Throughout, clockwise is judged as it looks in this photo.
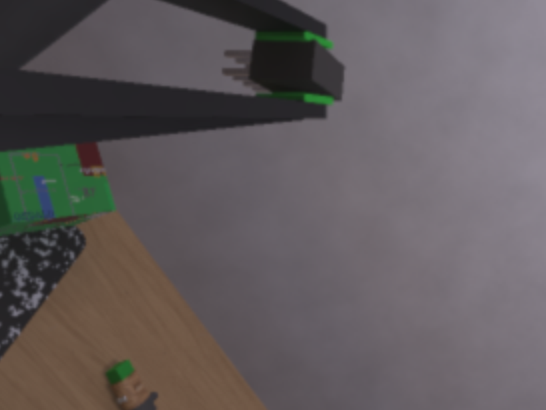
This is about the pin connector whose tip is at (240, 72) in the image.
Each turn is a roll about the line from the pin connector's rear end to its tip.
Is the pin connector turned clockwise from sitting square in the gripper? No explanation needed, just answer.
Yes
